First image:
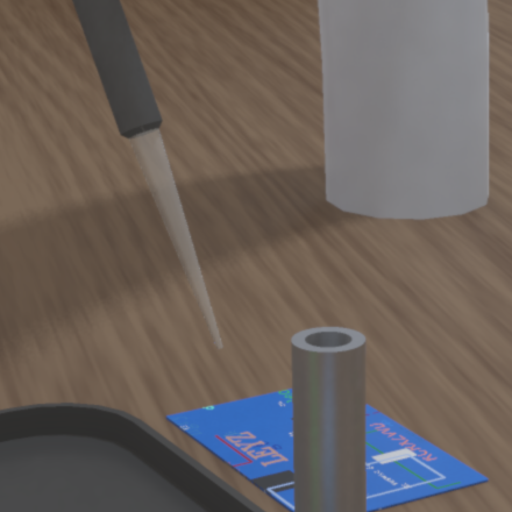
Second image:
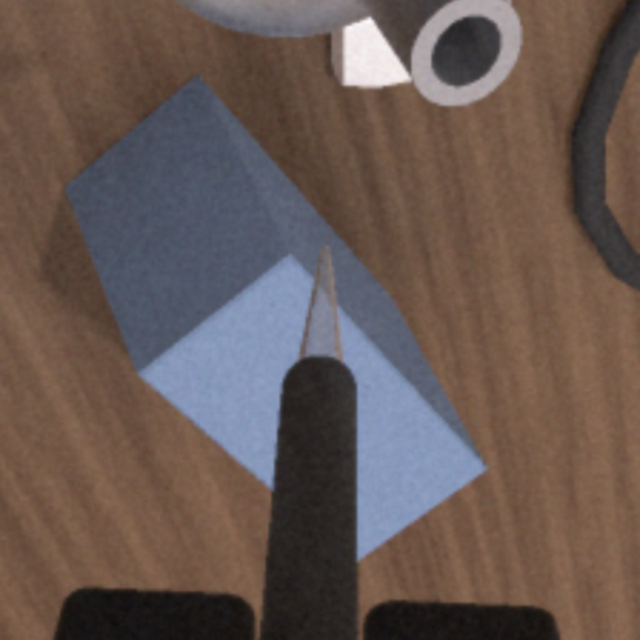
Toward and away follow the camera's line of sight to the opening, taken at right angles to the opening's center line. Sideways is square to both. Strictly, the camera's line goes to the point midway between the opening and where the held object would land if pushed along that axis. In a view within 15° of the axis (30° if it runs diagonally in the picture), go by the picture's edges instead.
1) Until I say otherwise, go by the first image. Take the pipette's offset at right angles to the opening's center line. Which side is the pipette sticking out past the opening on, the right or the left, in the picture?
left
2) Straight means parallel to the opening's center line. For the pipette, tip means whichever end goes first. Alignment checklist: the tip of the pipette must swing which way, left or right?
left
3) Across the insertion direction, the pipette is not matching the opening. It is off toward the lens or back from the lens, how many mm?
Toward the lens, 17.6 mm.
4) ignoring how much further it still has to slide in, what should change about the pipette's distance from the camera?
make it farther
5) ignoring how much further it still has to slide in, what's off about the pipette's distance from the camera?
it's too close
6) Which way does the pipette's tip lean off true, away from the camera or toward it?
Toward
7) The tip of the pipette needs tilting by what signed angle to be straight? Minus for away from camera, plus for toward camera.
-18.0°
